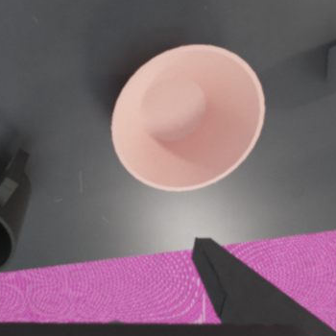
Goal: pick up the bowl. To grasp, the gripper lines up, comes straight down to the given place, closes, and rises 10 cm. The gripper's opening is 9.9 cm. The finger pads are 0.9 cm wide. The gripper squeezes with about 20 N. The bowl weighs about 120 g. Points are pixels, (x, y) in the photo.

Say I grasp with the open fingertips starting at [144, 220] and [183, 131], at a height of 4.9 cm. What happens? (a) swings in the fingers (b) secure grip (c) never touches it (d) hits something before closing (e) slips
a
